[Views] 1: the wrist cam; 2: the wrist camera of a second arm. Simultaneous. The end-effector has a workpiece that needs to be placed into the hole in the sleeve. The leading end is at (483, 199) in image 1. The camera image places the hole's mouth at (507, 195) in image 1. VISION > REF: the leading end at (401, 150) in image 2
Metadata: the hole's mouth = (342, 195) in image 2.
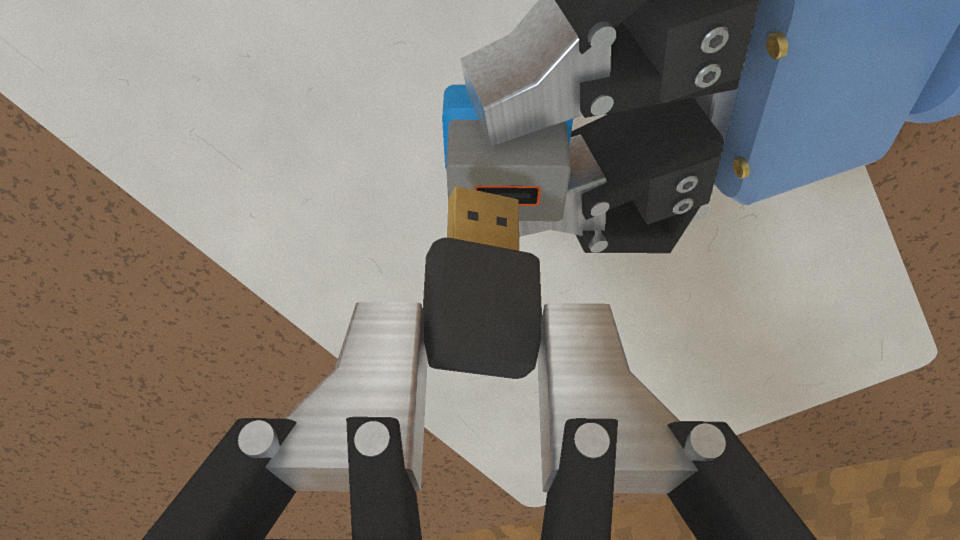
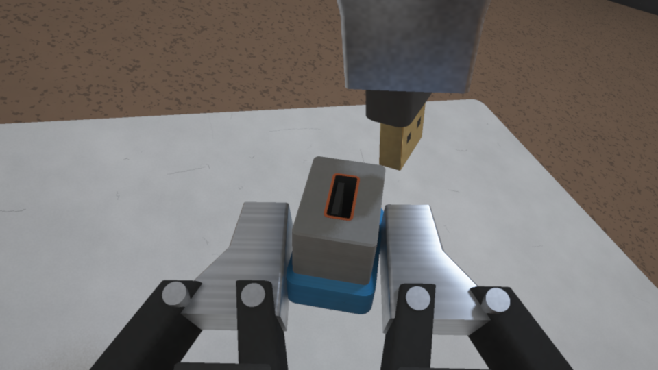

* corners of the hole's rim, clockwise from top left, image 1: (476, 187), (538, 187), (536, 204), (476, 203)
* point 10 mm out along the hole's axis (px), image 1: (507, 234)
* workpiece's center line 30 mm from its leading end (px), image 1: (482, 354)
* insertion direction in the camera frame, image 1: [0.01, -0.82, 0.57]
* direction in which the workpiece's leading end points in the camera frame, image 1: [0.01, -0.87, 0.49]
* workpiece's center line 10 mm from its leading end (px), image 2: (404, 107)
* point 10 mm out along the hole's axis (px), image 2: (346, 159)
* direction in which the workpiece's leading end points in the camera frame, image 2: [0.05, 0.73, 0.68]
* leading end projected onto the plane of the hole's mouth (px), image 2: (393, 187)
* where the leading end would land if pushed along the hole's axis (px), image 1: (484, 158)

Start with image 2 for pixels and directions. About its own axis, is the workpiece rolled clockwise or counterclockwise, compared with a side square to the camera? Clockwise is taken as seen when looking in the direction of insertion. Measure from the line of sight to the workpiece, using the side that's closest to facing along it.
clockwise

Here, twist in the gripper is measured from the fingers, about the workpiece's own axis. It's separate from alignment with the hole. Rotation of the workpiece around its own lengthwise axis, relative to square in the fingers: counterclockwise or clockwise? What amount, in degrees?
clockwise, 18.9 degrees

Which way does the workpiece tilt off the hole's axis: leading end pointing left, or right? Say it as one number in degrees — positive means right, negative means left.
5.9

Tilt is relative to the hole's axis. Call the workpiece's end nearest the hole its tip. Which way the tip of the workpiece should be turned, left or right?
It should be turned to the left.

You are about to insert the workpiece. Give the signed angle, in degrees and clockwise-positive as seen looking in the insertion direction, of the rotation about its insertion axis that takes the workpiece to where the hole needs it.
-18.9°

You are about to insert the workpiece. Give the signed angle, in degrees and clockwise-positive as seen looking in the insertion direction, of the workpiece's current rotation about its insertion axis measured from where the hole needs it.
+18.9°

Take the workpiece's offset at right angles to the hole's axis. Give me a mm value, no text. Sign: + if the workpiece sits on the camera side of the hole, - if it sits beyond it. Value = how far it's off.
-4.7
